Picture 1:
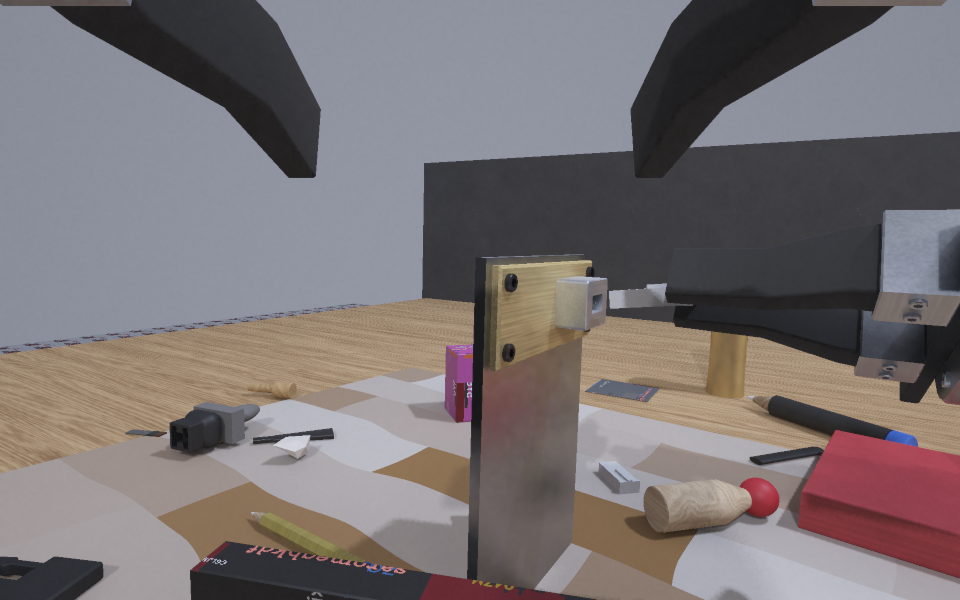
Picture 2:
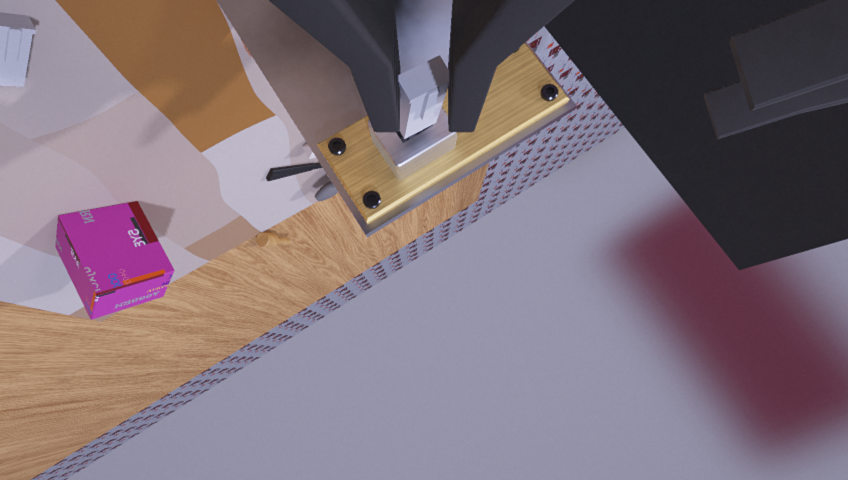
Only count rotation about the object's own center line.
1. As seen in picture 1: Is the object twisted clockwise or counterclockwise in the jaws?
counterclockwise

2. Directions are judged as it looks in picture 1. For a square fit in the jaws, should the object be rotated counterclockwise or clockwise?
clockwise

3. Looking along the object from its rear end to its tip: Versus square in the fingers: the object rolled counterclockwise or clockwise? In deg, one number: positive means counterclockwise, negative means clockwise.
30

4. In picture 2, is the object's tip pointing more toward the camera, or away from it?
away
